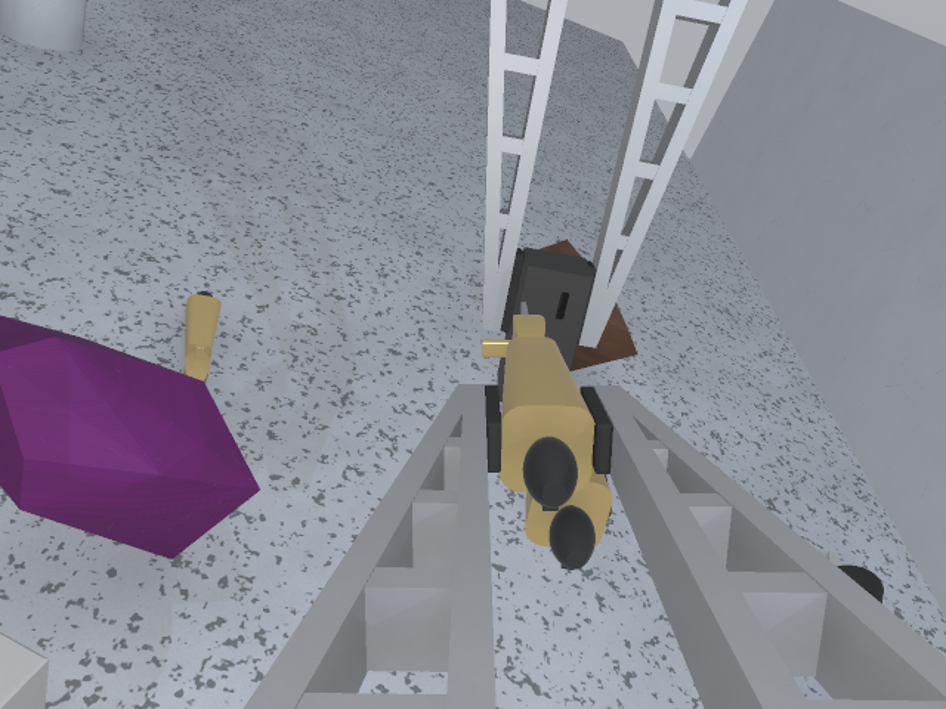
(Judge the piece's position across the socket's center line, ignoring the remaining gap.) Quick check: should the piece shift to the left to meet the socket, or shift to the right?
It should shift to the right.
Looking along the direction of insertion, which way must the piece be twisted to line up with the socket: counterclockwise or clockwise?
clockwise
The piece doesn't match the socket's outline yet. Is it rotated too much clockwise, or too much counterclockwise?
It's rotated too much counterclockwise.
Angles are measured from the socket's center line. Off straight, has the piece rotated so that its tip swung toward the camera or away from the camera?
Away from the camera
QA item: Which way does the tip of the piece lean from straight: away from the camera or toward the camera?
The tip leans 1.8° away from the camera.
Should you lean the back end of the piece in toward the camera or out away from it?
away
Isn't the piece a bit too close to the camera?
Yes
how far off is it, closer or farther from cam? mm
closer, 2.3 mm
